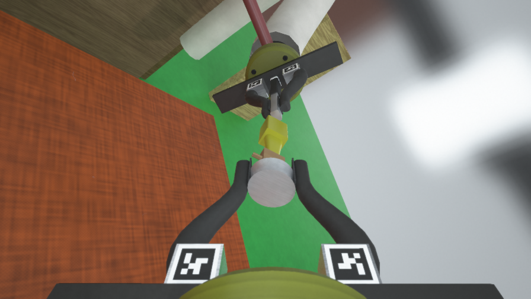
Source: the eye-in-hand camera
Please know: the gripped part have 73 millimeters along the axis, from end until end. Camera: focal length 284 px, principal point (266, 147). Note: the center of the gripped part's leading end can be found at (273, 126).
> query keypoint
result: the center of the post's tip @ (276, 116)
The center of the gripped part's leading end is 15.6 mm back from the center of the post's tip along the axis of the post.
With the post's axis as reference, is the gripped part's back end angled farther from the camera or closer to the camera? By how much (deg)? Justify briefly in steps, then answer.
Leading end at (273, 126)
50 mm back along its center line: (272, 164)
If it were straight, that would be at (273, 167)
The difference has a component of 3.9 px closer to the camera
At about 1.48 px/mm, that's 3.9 / 1.48 = 2.6 mm
Its back end leans asin(2.6 / 50) = 3° that way, so its leading end points farther from the camera
Final answer: Closer, 3 deg
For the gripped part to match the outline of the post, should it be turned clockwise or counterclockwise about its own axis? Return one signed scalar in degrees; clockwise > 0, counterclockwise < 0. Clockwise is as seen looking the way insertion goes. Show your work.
Across its leading end, its midline runs from (264, 121) to (282, 131)
Matched to the post, that would run from (269, 117) to (277, 135)
So it's rolled about 37° counterclockwise
Final answer: 37
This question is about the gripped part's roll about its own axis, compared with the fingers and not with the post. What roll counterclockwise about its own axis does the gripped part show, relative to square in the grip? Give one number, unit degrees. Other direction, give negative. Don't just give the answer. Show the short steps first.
Across its leading end, its midline runs from (264, 121) to (282, 131)
Square in the fingers, that would run from (262, 126) to (284, 126)
So it's rolled about 30° clockwise
Final answer: -30
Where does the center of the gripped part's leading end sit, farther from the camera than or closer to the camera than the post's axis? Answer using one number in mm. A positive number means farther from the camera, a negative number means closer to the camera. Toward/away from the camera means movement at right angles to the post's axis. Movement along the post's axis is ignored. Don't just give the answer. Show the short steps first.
Leading end at (273, 126), post at (276, 116)
Gap along the axis ≈ 15.6 mm
Pushed straight on, it lands at (273, 117)
Its miss has a component of 1.1 px farther from the camera
Scale that way ≈ 1.21 px/mm
Offset = 1.1 / 1.21 = 0.9 mm
Final answer: 0.9
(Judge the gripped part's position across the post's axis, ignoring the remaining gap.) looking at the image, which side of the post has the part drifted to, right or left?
left
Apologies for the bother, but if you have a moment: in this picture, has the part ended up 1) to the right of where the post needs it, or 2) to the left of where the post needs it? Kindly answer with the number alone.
2
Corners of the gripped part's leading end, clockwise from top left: (268, 114), (287, 124), (278, 138), (259, 129)
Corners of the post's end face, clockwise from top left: (269, 112), (278, 109), (282, 119), (274, 122)
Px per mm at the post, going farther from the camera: 1.2
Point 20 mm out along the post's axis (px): (276, 128)
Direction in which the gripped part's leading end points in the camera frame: [0.03, -0.47, 0.88]
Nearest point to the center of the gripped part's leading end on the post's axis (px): (276, 125)
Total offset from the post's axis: 2.2 mm
